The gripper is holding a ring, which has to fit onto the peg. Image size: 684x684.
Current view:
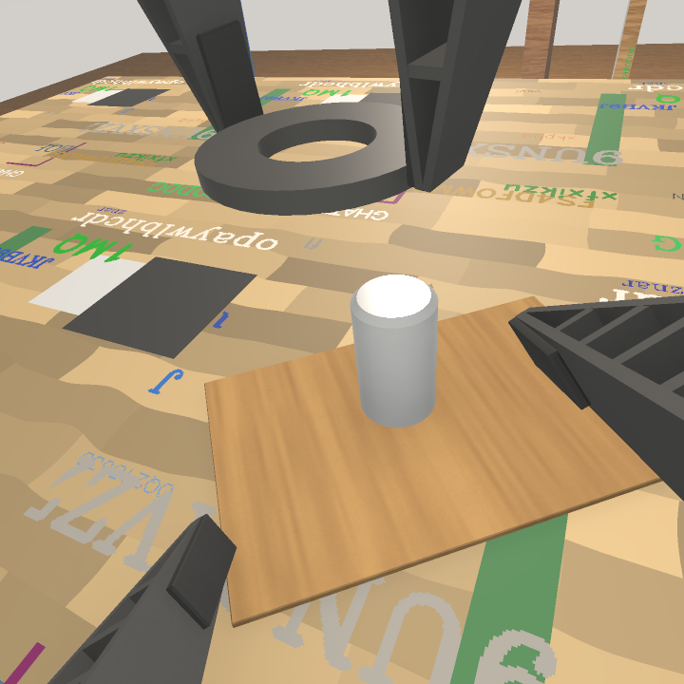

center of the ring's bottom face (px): [319, 161]
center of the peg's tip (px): [393, 295]
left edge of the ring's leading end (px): [202, 173]
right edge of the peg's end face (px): [430, 291]
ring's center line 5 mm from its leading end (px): [316, 140]
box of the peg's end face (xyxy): [356, 274, 431, 317]
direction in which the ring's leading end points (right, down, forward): [0.10, 0.76, 0.64]
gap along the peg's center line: 37.5 mm
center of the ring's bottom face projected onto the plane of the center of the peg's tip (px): [335, 289]
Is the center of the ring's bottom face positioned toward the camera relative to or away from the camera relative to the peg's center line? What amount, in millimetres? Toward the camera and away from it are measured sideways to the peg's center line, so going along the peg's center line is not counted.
away, 5.3 mm
